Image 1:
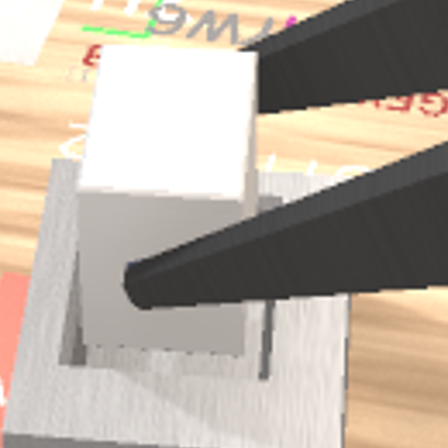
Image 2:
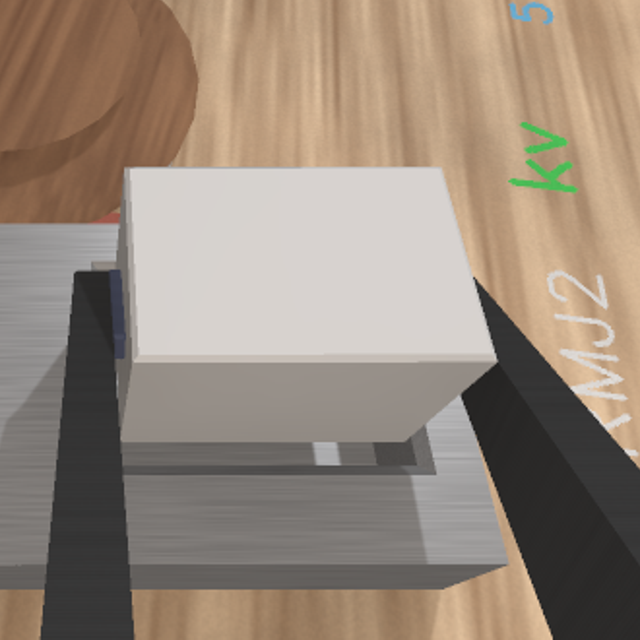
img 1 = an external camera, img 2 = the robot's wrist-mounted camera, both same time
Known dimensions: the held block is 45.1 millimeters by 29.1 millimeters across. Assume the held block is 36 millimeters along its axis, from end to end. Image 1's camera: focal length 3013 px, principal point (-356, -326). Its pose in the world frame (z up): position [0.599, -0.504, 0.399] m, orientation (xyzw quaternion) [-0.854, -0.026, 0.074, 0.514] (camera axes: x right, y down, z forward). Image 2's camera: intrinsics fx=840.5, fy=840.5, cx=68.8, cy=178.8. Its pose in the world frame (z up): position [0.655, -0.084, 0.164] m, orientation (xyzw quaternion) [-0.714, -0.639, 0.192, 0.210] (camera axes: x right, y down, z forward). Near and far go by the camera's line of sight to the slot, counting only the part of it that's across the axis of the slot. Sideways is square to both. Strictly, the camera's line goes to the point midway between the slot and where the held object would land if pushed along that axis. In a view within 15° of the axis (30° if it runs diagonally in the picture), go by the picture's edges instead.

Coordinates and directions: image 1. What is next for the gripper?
It's lined up and straight, so guide it straight in.
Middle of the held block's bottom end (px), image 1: (172, 274)
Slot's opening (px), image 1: (174, 278)
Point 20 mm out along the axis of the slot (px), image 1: (172, 192)
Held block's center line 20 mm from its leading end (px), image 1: (170, 188)
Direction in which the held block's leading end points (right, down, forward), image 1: [0.10, 0.88, 0.46]
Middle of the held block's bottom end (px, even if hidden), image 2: (250, 356)
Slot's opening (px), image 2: (251, 360)
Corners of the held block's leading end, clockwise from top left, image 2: (118, 282), (364, 281), (397, 438), (124, 438)
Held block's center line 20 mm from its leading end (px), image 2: (274, 306)
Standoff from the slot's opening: 1.2 mm
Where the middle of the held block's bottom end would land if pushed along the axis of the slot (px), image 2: (249, 358)
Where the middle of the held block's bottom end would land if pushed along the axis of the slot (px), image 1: (172, 278)
